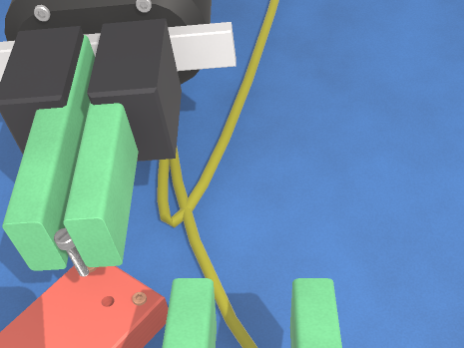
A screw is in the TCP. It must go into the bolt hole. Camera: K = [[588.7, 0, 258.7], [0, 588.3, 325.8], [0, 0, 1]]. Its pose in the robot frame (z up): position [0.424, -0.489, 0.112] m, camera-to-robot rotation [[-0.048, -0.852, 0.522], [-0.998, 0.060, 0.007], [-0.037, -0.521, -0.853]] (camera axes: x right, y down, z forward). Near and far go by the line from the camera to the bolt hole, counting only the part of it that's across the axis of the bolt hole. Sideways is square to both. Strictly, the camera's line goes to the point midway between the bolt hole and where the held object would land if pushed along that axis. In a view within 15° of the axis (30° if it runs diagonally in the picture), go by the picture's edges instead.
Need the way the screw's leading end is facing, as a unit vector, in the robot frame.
[-0.02, -0.04, -1.00]

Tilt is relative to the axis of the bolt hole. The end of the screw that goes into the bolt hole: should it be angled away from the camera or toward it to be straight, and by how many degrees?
Away from the camera, 2°

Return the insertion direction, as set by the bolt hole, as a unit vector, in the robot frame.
[0.00, 0.00, -1.00]

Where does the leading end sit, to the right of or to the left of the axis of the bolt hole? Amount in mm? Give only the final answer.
3 mm left

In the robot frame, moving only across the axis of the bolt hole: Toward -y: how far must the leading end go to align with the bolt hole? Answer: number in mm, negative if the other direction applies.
+3

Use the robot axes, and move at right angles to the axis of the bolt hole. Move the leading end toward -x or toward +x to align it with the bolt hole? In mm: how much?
0 mm

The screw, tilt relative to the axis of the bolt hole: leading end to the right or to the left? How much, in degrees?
2° right

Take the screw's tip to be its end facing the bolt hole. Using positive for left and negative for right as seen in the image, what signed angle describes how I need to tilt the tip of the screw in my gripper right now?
2°
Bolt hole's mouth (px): (107, 301)
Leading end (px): (84, 273)
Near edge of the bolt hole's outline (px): (110, 306)
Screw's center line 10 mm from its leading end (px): (72, 251)
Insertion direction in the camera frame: [0.04, 0.52, 0.85]
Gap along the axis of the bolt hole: 15 mm
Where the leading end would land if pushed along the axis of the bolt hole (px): (98, 302)
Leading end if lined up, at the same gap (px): (94, 272)
